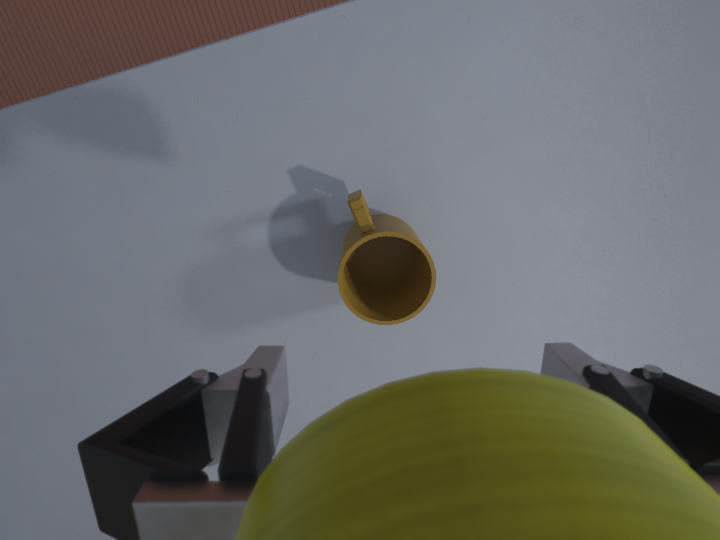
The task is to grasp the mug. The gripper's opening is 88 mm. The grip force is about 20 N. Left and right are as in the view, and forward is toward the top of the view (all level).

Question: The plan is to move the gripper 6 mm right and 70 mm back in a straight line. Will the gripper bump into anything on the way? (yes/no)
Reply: no
